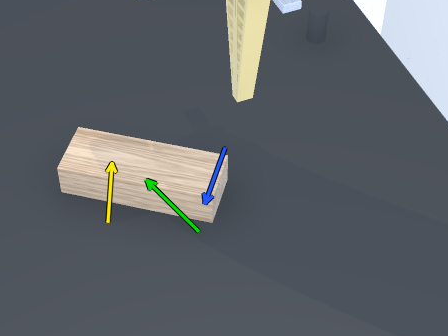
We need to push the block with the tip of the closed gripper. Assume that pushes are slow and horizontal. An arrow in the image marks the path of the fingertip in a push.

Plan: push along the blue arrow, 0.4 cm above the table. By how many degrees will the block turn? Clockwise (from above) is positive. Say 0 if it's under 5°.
28
